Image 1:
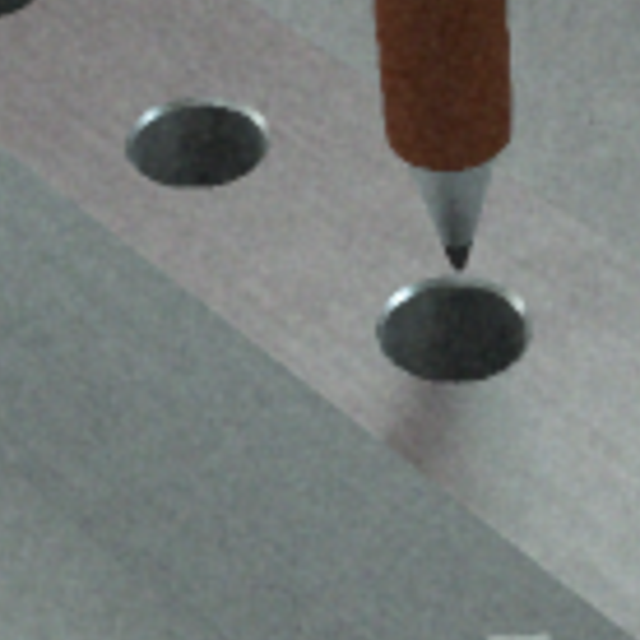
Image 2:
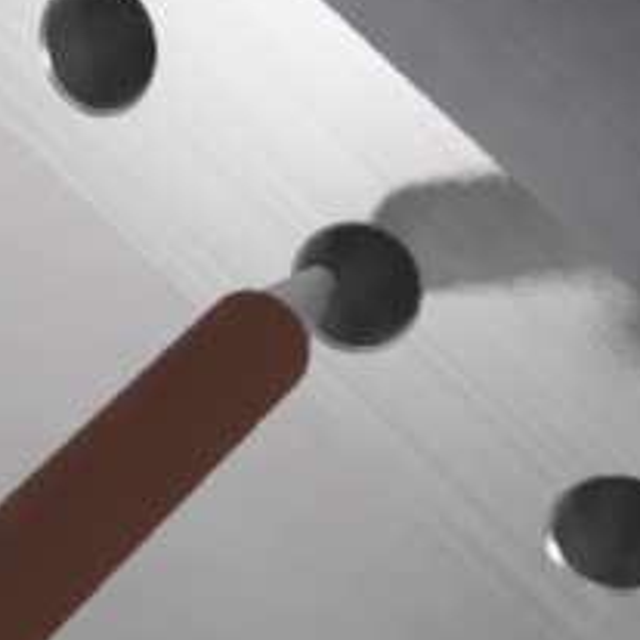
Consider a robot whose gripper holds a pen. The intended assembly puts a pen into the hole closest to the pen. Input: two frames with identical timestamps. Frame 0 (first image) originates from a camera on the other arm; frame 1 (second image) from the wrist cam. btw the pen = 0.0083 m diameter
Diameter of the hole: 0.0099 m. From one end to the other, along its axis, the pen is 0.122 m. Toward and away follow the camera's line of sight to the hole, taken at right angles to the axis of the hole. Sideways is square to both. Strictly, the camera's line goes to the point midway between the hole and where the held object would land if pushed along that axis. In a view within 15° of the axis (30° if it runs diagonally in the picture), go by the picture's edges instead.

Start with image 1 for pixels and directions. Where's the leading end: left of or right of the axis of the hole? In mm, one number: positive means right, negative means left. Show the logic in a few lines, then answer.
Leading end at (459, 267), hole at (454, 328)
Gap along the axis ≈ 2.7 mm
Pushed straight in, it lands at (459, 296)
Its miss has a component of 5.5 px right
Scale that way ≈ 14.48 px/mm
Offset = 5.5 / 14.48 = 0.4 mm
Answer: 0.4
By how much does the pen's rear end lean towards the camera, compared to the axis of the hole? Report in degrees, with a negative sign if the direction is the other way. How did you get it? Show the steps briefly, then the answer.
Leading end at (459, 267)
20 mm back along its center line: (443, 41)
If it were straight, that would be at (455, 32)
The difference has a component of 8.5 px towards the camera
At about 9.53 px/mm, that's 8.5 / 9.53 = 0.9 mm
Its rear end leans asin(0.9 / 20) = 3° that way, so its leading end points away from the camera
Answer: 3
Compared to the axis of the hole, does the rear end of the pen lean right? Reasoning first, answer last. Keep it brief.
Leading end at (459, 267)
20 mm back along its center line: (443, 41)
If it were straight, that would be at (455, 32)
The difference has a component of 12.0 px left
At about 15.89 px/mm, that's 12.0 / 15.89 = 0.8 mm
Its rear end leans asin(0.8 / 20) = 2° that way, so its leading end points right
Answer: no
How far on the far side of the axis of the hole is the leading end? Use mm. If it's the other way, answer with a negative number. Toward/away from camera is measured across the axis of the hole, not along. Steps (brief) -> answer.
Image 1: leading end at (459, 267), hole at (454, 328)
Image 2: leading end at (339, 262), hole at (354, 289)
Let g be the gap along the axis, d the offset away from image 1's camera, and s the offset to the right in image 1
s ≈ 0.4 mm
In image 1 it looks 4.2 mm out along the axis: 0.73 g + 0.69 d = 4.2
In image 2 it looks -0.5 mm out along the axis: 0.55 g - 0.54 d - 0.64 s = -0.5
Solving: g = 2.7 mm, d = 3.2 mm
Answer: 3.2
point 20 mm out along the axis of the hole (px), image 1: (450, 97)
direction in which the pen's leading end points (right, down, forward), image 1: [0.01, 0.69, 0.73]
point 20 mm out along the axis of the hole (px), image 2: (232, 409)
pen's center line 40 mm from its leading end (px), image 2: (42, 553)
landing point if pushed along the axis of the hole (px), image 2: (354, 248)
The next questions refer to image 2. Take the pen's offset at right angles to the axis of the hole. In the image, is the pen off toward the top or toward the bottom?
Top
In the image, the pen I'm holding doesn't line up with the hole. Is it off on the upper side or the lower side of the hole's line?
upper
